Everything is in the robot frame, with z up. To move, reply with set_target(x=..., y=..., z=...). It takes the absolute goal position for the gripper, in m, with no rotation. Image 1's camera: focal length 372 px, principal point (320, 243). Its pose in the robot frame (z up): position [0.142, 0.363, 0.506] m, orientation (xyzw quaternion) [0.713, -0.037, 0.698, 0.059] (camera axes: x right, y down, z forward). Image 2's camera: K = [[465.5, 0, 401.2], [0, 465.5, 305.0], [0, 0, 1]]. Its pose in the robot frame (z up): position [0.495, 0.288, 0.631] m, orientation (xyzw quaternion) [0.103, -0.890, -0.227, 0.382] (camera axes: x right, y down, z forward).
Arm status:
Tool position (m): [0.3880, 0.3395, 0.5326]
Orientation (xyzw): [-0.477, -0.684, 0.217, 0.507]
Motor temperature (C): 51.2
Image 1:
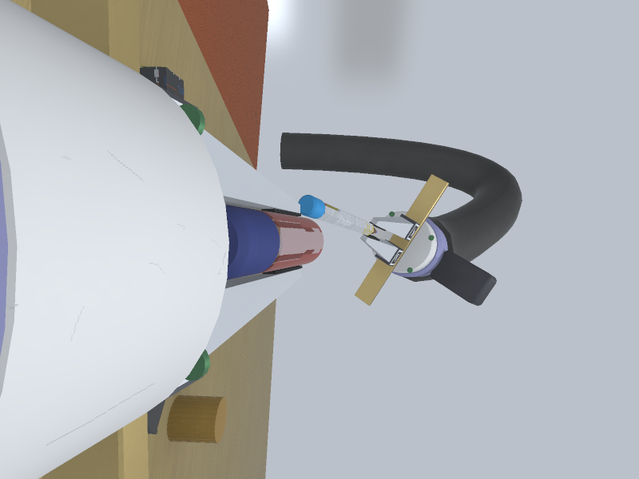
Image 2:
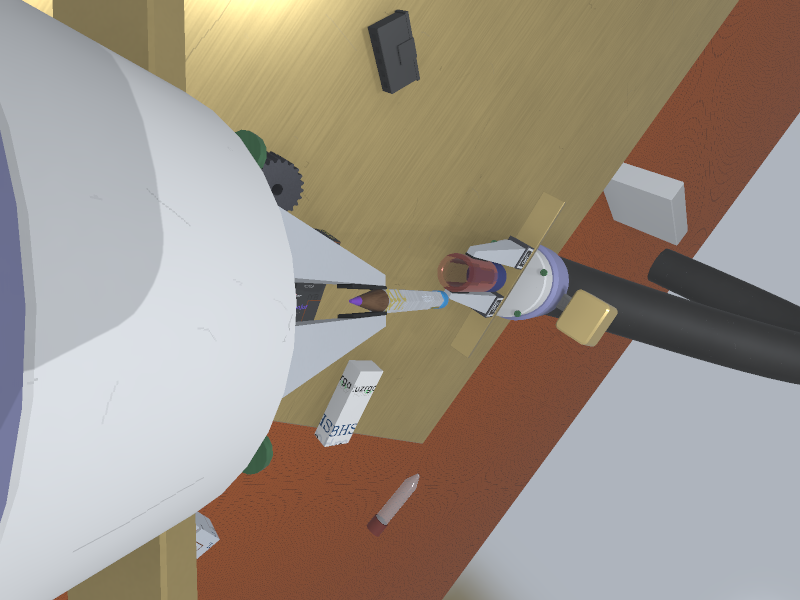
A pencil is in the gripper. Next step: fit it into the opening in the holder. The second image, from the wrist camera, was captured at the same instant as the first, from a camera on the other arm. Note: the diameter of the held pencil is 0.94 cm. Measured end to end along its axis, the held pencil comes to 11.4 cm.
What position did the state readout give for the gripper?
[0.3880, 0.3395, 0.5326]
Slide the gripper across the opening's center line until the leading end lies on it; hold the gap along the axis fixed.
set_target(x=0.3864, y=0.3239, z=0.5321)
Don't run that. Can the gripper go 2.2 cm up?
set_target(x=0.3880, y=0.3395, z=0.5546)
